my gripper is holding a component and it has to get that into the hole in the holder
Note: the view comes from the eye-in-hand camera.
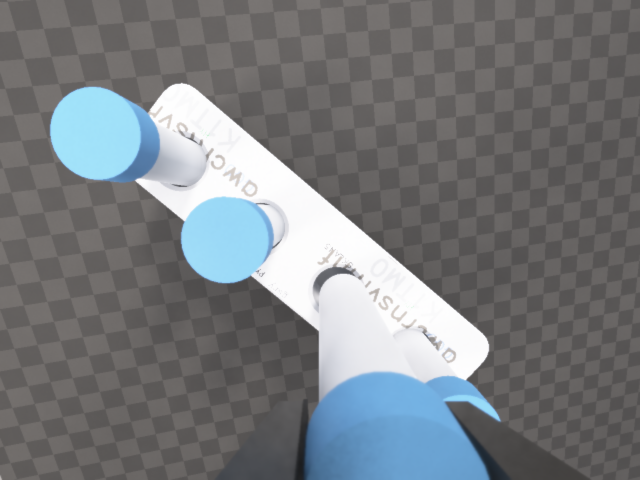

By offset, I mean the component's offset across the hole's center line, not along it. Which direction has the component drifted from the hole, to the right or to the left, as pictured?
It has drifted to the right.
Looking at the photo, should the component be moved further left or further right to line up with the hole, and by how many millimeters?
Further left, 2.0 mm
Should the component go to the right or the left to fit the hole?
It should go to the left.
